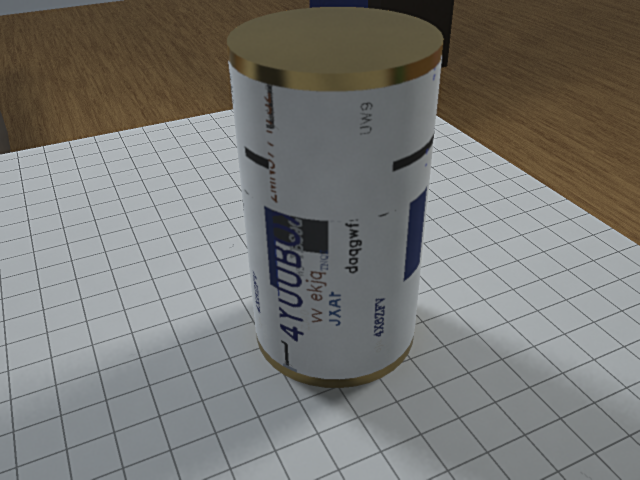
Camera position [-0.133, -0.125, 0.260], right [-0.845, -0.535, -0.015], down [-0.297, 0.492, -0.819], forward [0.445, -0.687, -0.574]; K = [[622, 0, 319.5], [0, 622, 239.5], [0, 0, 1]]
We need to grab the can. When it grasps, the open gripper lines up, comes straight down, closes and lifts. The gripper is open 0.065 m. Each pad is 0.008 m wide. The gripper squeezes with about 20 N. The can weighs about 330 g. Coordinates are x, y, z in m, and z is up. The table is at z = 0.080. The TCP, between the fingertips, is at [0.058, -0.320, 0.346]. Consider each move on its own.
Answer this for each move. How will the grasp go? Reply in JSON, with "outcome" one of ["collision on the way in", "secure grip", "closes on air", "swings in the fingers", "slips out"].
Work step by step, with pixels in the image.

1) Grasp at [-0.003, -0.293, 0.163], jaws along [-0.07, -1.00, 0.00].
Open fingertips: [203, 162] and [318, 100]
Their height above the table: 0.083 m
Way in: clear.
The fingers overlap it by 0.039 m from their tips.
They meet a corner or a slope.
That's too steep for friction to hold.
Answer: {"outcome": "slips out"}

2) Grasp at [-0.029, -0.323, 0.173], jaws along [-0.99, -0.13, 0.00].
Open fingertips: [291, 77] and [454, 103]
Their height above the table: 0.093 m
Way in: clear.
The fingers overlap it by 0.029 m from their tips.
They meet a corner or a slope.
That's too steep for friction to hold.
Answer: {"outcome": "slips out"}
